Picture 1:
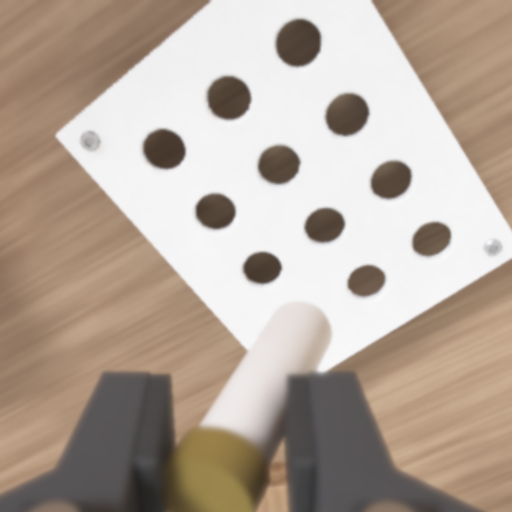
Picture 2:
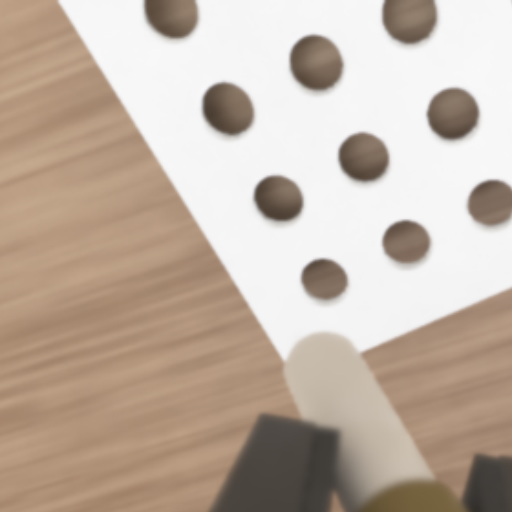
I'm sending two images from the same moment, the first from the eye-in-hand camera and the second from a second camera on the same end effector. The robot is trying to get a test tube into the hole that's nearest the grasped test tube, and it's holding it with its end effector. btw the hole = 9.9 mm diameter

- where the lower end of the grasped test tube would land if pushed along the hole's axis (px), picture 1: (283, 155)
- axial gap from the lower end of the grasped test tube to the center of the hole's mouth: 76 mm
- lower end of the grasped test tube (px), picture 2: (320, 362)
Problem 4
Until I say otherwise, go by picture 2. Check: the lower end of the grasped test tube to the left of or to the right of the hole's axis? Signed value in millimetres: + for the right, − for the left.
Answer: -1
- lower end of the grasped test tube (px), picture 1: (303, 326)
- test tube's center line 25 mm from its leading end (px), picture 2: (384, 486)
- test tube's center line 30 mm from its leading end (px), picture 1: (227, 458)
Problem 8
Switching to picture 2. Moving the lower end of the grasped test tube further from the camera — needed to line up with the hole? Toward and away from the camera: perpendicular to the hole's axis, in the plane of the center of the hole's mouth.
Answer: no
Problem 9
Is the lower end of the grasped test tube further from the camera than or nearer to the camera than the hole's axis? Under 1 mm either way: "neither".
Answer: further
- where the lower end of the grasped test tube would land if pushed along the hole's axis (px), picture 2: (355, 172)
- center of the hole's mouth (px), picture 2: (363, 159)
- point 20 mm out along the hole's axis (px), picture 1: (282, 199)
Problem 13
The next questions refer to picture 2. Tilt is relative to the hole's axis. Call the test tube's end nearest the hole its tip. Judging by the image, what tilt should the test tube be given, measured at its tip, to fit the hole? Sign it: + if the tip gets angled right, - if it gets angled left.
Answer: 20°
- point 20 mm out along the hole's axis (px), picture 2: (357, 192)
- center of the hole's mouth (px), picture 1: (279, 167)
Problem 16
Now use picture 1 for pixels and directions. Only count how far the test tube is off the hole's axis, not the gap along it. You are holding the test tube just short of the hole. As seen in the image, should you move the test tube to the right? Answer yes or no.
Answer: No
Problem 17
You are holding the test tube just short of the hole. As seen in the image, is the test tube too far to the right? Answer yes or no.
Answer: Yes
